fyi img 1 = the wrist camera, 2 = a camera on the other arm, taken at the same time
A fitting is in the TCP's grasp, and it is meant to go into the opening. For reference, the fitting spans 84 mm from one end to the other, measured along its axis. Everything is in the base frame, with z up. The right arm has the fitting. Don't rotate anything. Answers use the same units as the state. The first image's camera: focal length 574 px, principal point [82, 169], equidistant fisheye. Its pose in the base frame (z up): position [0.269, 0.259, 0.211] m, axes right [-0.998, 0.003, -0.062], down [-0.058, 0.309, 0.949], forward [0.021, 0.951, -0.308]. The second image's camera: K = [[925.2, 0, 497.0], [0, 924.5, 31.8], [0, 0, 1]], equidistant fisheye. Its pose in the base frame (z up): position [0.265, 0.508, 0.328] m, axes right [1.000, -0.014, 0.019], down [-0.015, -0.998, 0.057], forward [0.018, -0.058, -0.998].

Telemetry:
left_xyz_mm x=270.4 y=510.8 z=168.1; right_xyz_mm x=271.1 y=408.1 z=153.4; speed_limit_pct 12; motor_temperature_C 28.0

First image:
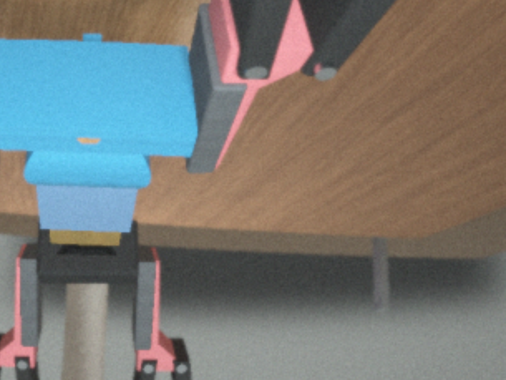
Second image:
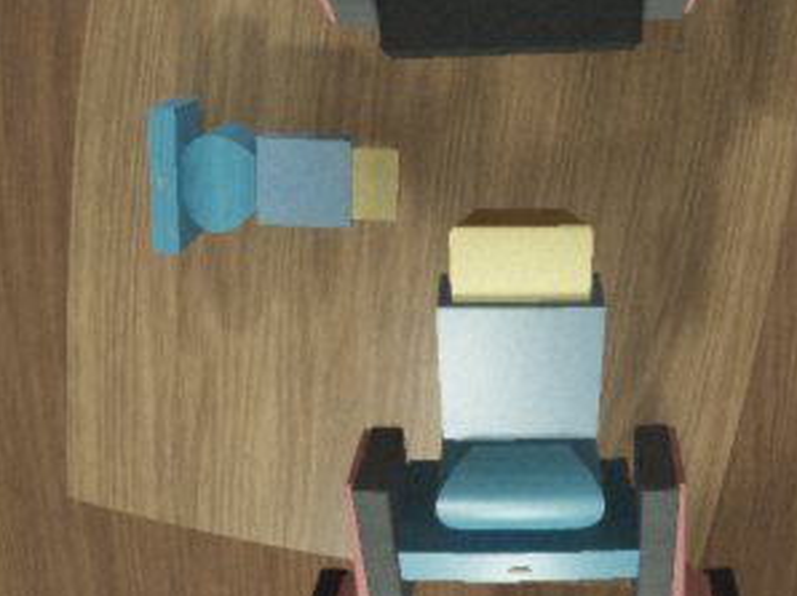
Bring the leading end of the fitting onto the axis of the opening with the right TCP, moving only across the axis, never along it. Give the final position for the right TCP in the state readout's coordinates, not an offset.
x=271.5 y=408.8 z=147.6
